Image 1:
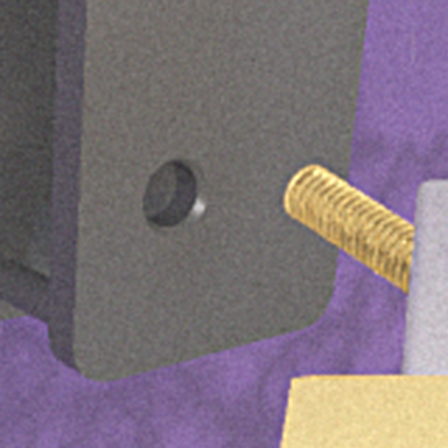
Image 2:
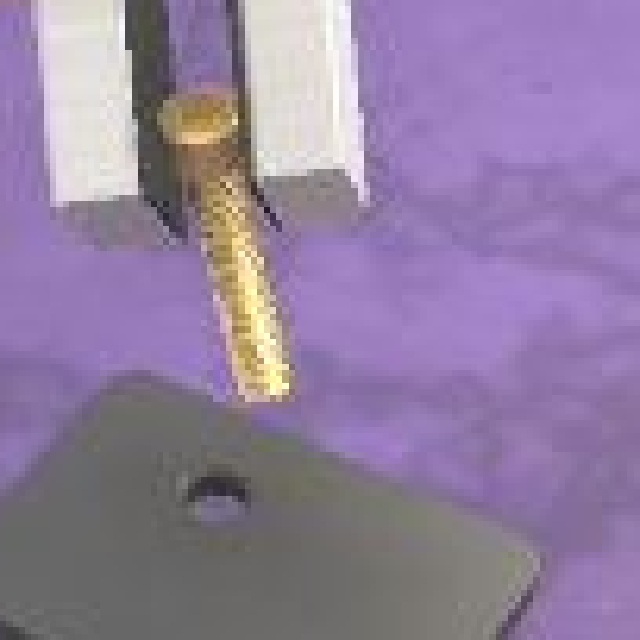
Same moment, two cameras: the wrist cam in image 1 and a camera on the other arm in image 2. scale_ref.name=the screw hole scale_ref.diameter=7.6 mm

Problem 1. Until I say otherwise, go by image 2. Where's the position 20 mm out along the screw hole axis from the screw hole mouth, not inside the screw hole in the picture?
(208, 370)
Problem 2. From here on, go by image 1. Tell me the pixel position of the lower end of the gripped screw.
(304, 190)
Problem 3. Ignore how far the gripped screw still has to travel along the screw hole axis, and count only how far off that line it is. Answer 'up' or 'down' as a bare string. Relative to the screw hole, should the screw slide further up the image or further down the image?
down
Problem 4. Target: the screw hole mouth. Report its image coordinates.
(176, 197)
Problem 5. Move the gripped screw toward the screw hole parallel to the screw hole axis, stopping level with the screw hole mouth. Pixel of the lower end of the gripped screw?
(173, 140)
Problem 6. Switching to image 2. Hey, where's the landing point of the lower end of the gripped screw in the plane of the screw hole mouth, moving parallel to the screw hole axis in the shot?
(267, 510)
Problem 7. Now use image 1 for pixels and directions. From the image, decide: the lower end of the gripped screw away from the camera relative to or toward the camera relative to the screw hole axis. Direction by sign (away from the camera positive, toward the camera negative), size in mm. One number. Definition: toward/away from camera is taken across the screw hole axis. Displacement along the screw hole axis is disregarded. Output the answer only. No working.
-3.3
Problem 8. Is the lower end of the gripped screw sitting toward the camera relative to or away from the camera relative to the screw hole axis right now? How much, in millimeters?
toward, 3.3 mm
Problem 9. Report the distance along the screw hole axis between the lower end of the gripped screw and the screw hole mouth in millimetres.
20.1 mm
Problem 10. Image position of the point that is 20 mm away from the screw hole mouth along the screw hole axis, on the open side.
(303, 250)
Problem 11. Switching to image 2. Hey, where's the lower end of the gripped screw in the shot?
(264, 386)
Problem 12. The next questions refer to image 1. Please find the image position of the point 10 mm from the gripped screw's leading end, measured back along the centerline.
(374, 235)
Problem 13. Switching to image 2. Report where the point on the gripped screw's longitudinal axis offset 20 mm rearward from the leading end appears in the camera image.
(229, 236)
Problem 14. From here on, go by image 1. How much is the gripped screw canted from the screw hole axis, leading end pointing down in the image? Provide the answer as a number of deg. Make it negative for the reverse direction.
-10
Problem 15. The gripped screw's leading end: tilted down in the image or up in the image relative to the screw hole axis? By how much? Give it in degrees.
up, 10°
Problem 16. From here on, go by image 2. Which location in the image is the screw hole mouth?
(215, 493)
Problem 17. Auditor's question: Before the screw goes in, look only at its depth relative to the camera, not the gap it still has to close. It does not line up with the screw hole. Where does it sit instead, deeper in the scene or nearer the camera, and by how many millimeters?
Nearer the camera, 2.9 mm
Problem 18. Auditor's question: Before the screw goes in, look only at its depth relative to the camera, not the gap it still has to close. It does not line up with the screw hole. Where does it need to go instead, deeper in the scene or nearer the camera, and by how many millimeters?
Deeper in the scene, 2.9 mm
